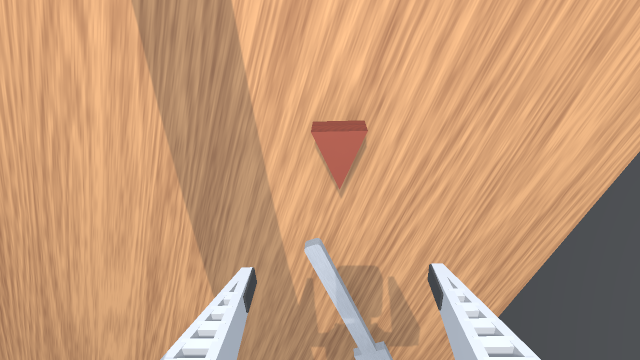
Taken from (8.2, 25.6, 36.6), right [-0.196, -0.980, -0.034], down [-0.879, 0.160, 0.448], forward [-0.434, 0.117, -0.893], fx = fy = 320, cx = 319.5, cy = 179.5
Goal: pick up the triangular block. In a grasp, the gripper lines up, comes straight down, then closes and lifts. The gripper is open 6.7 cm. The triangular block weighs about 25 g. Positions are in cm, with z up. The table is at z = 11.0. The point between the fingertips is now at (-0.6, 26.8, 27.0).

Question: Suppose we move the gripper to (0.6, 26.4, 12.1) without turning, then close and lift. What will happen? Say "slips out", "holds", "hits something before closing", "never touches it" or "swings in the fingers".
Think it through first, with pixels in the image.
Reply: Open fingertips: (297, 129) and (382, 125)
Their height above the table: 1.1 cm
Way in: clear.
The fingers overlap it by 1.6 cm from their tips.
Width at the pads: 4.1 cm
Once gripped, the pads press on it head-on.
Weight: about 25 g
Center of mass: (339, 145), 1.5 cm horizontally from the middle of where it's gripped
The pads can hold that.
Answer: holds
